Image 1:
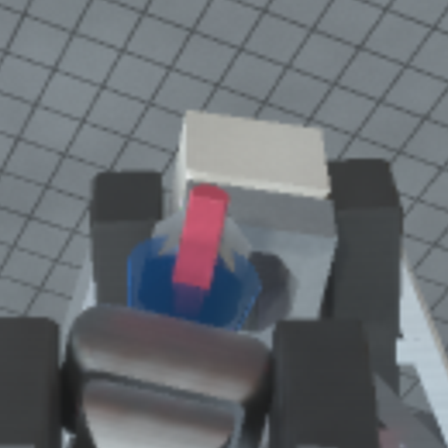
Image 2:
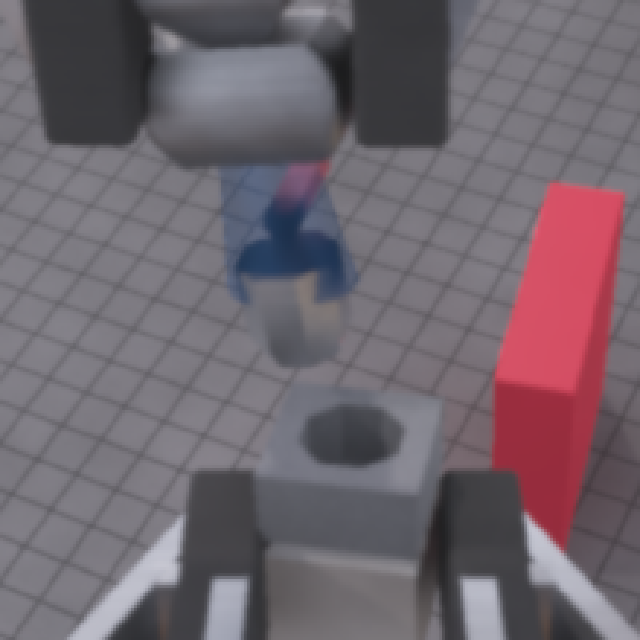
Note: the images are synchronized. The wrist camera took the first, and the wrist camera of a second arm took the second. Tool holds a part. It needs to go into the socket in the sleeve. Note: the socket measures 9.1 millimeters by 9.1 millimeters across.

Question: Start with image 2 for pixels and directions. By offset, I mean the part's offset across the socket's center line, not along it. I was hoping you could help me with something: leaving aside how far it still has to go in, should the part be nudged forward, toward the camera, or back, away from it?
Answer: forward
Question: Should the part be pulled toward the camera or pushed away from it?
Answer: pulled
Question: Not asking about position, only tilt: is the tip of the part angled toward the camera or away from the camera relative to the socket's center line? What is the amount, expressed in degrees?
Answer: 2° toward
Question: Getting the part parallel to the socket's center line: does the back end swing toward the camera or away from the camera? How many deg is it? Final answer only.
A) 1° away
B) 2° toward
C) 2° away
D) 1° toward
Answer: B
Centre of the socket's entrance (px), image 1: x=248, y=291
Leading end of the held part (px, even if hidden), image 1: x=202, y=239
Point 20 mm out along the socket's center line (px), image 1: x=256, y=415
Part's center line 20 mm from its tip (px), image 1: x=173, y=358
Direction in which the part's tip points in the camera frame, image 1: [0.16, -0.57, 0.81]
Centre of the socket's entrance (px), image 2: x=352, y=435
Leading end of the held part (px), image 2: x=305, y=347
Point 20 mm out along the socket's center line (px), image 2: x=346, y=232
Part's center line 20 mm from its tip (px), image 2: x=262, y=140
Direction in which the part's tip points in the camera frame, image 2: [0.15, 0.75, 0.64]
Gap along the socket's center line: 4 mm
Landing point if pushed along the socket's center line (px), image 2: x=307, y=381
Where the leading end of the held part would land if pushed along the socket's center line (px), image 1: x=202, y=218
